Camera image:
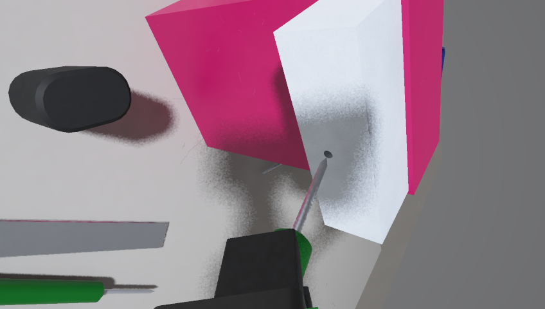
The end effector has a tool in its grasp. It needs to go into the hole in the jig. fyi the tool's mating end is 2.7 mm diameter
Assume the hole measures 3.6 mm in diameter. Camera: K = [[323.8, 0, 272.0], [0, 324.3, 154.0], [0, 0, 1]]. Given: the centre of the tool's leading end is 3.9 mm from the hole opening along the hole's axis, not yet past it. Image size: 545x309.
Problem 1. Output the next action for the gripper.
Tilt the tool's back end 9° to the left and 14° away from the viewer, pivoting on its leading end. Move the tool 2.4 mm away from the viewer. Then guide it straight in.

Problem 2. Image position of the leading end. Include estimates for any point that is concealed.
(326, 158)

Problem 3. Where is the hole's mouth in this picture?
(328, 154)

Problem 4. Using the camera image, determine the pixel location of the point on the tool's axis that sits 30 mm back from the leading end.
(302, 215)

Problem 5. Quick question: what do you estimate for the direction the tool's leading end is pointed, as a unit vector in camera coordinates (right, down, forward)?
[0.36, -0.55, 0.76]

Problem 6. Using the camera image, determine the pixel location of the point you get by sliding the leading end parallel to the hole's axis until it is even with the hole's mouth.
(331, 151)

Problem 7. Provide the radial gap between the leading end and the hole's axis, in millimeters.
2.4 mm

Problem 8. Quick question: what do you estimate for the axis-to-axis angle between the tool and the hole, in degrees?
17°
